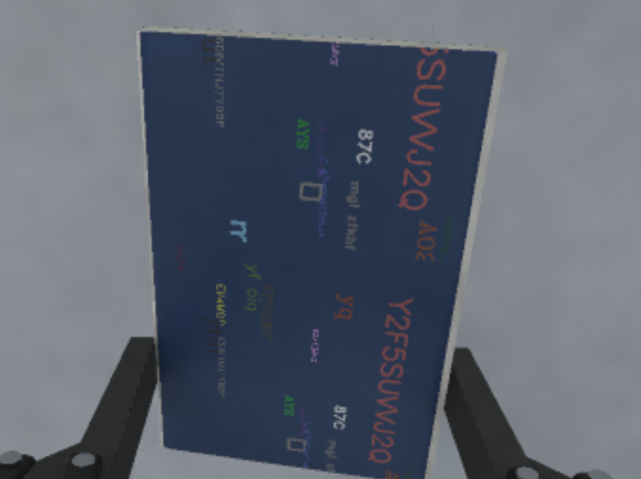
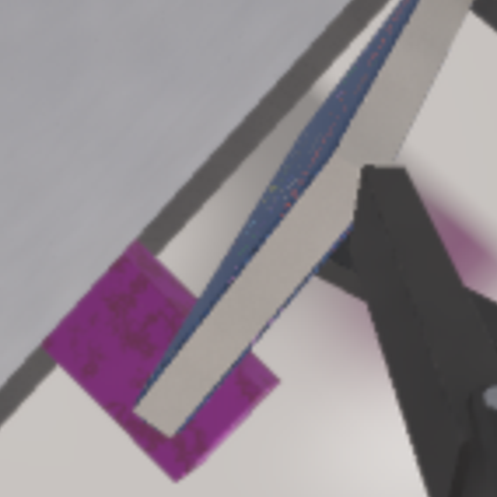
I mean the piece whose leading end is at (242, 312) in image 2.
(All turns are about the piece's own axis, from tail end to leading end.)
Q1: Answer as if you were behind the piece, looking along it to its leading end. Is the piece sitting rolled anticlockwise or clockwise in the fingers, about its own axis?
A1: Anticlockwise

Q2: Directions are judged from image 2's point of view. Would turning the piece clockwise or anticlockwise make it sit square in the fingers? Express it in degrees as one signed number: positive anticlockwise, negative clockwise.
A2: 10

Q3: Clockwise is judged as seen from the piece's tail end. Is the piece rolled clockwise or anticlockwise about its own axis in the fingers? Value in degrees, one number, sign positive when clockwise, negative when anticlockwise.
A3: -10
